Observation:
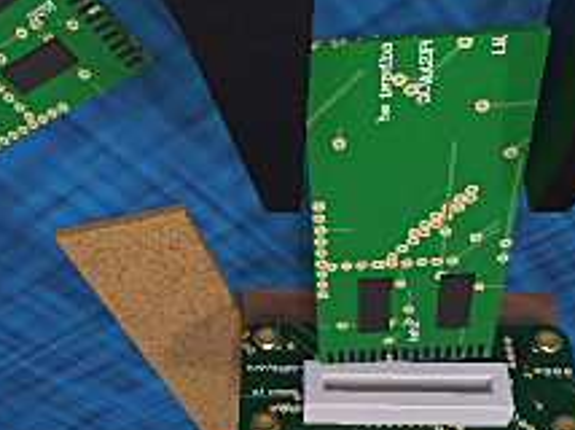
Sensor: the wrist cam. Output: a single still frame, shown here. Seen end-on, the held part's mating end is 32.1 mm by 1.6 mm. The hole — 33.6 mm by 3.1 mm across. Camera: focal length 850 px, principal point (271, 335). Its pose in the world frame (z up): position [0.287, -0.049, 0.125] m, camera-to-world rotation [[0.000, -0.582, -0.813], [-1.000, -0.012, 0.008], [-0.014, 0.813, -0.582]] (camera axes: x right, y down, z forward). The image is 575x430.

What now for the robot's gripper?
Swing the held part's back end 6° right and 4° towards the camera, pivoting on its tip. Move the held part 2 mm right and 1 mm away from the camera. Then guide it straight in.
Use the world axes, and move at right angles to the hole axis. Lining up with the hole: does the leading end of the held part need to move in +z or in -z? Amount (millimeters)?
1 mm -z
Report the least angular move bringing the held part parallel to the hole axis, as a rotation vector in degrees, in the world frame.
[0, -5, -5]
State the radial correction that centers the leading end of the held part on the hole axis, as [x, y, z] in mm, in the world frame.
[0.0, -2.0, -0.8]
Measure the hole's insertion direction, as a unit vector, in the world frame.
[-1.00, 0.00, 0.00]
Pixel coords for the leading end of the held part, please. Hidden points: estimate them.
(404, 358)
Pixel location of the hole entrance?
(407, 383)
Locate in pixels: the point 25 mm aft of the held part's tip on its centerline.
(410, 264)
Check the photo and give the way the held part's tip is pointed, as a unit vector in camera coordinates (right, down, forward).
[0.08, 0.65, 0.76]
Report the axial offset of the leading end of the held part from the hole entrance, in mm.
10
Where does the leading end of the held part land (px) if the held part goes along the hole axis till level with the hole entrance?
(397, 386)
